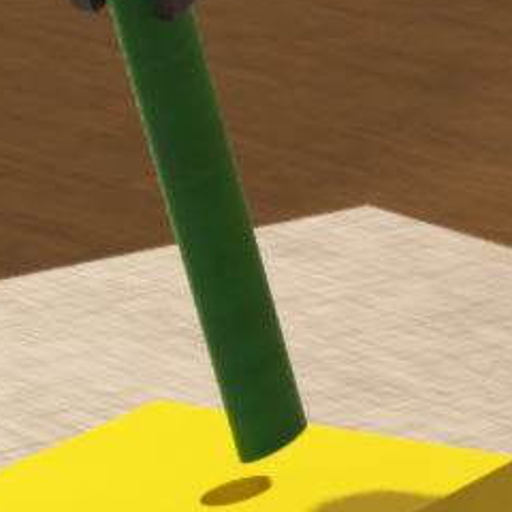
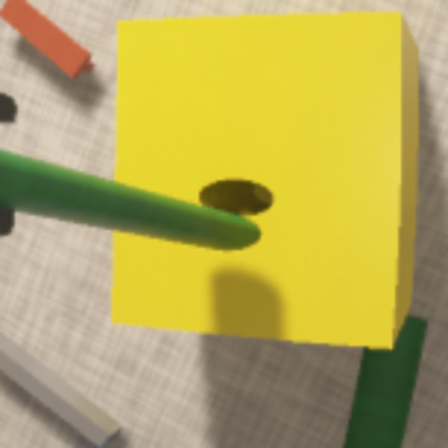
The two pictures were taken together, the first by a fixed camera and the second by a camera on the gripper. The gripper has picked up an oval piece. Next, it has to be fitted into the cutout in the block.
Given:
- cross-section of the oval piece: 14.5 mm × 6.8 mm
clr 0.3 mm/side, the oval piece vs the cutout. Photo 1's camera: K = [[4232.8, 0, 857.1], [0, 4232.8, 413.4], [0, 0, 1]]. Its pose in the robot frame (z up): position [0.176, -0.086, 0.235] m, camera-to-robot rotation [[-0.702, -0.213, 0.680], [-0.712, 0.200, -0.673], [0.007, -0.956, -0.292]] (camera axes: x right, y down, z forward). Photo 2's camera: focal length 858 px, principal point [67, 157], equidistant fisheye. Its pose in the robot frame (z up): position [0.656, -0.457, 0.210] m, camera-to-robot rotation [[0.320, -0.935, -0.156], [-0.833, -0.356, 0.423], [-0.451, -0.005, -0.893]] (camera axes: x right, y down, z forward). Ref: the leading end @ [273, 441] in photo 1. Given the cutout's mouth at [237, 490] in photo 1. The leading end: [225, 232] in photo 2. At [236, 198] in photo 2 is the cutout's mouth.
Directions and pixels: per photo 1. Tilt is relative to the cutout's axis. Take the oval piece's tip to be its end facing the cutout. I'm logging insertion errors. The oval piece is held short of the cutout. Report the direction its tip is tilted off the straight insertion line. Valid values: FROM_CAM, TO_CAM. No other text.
FROM_CAM
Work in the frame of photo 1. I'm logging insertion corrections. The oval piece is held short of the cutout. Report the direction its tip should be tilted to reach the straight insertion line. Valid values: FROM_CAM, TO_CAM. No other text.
TO_CAM
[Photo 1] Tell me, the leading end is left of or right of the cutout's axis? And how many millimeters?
Right, 5.1 mm
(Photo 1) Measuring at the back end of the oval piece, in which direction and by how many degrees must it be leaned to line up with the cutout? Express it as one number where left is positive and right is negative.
-13°
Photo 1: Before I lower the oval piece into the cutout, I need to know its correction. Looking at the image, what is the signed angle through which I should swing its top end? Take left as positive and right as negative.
-13°
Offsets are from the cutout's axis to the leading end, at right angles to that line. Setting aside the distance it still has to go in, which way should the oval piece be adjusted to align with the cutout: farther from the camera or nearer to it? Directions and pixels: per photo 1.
Farther
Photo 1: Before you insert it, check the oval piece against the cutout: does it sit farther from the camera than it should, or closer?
Closer
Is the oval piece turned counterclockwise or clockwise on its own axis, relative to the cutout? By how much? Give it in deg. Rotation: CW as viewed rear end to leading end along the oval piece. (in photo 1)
0°
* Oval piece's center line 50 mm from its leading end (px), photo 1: [177, 101]
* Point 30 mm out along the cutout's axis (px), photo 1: [229, 282]
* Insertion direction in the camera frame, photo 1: [-0.01, 0.96, 0.29]
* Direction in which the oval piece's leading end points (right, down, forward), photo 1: [0.21, 0.91, 0.35]
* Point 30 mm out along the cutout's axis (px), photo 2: [185, 205]
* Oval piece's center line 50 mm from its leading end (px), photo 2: [67, 195]
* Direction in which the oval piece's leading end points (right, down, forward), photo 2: [0.57, 0.17, 0.80]
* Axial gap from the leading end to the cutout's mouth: 7.9 mm
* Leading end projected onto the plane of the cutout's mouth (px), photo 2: [236, 229]
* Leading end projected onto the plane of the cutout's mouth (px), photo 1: [275, 496]
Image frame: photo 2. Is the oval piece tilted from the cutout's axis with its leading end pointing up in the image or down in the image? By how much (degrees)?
Down, 11°
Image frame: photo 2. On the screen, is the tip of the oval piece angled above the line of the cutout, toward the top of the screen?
No
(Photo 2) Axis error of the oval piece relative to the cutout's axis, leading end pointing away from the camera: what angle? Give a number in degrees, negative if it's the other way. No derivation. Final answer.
-6
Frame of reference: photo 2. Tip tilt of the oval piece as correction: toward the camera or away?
As correction, the tip should be tilted 6° away from the camera.
